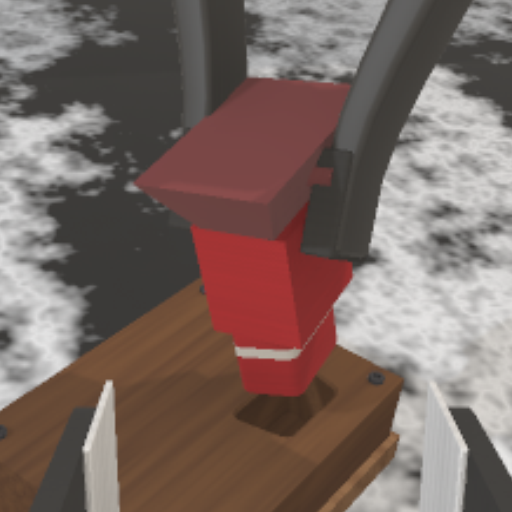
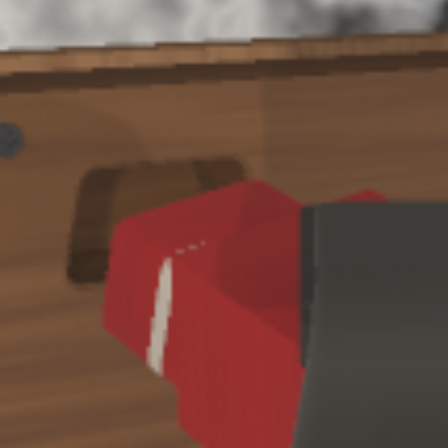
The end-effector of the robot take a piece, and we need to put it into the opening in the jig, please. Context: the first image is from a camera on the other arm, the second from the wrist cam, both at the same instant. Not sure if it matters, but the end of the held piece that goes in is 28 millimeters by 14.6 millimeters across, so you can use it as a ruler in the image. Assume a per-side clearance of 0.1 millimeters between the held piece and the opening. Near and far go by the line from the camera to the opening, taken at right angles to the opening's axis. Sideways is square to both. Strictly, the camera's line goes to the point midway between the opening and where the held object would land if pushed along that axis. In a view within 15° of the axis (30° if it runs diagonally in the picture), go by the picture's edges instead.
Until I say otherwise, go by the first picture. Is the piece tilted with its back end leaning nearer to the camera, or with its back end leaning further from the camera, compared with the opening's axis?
nearer
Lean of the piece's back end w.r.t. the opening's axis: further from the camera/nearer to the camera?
nearer
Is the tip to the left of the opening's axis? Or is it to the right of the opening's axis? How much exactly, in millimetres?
0.5 mm left
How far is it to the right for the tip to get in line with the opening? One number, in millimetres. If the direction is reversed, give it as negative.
+0.5
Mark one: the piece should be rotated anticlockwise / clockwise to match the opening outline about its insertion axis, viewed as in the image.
clockwise
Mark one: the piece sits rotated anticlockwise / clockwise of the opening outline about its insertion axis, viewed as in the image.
anticlockwise
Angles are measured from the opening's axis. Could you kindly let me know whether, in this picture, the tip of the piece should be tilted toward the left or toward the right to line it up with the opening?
The tip should be tilted toward the left.
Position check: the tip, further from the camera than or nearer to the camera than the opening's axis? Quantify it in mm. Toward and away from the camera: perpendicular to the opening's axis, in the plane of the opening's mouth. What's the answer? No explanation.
1.9 mm further
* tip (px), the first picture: [294, 362]
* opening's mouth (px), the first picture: [290, 399]
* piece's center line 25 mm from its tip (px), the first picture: [281, 280]
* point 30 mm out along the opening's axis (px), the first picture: [306, 303]
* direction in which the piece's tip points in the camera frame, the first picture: [0.16, 0.77, 0.62]
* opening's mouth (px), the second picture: [168, 220]
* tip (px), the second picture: [191, 247]
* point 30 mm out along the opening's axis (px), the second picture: [273, 269]
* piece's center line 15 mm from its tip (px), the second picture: [259, 294]
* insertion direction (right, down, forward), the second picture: [-0.52, -0.23, 0.82]
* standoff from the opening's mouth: 10.3 mm
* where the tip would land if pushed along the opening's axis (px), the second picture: [158, 231]
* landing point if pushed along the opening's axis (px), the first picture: [289, 394]
